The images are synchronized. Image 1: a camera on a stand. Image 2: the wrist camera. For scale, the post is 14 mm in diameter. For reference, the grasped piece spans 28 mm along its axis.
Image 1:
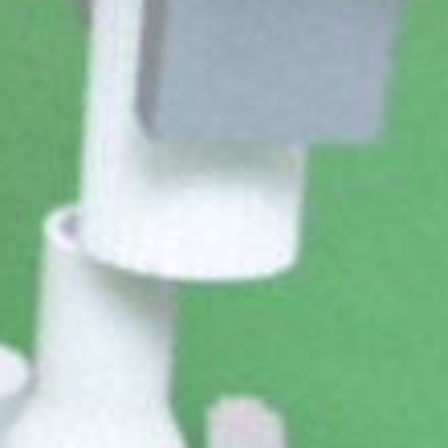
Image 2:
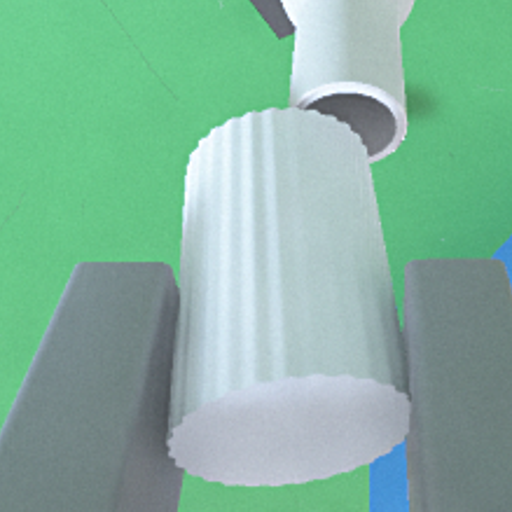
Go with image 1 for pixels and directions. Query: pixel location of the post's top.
(114, 228)

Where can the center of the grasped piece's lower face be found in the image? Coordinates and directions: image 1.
(186, 246)

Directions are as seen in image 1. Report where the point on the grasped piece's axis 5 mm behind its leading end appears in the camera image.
(190, 196)

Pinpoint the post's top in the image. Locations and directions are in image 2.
(347, 127)

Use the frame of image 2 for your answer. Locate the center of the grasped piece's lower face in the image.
(279, 170)

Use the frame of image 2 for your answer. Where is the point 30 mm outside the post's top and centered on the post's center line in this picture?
(344, 414)

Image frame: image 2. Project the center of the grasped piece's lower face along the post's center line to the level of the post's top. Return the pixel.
(280, 159)

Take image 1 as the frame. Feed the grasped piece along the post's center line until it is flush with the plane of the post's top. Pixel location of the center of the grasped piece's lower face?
(184, 261)

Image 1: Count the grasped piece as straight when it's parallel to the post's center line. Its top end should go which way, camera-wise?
Toward the camera.

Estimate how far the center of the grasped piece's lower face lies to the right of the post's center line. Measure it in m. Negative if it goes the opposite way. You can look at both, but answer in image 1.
0.0073

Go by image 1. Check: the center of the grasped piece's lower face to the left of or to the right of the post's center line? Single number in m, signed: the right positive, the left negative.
0.0073

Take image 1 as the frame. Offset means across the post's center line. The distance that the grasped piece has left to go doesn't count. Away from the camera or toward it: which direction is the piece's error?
Toward the camera.

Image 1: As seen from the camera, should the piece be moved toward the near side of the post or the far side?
far

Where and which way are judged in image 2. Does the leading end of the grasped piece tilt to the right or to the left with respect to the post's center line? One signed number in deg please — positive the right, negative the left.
-8

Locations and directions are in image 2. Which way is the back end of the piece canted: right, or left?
It's canted right.
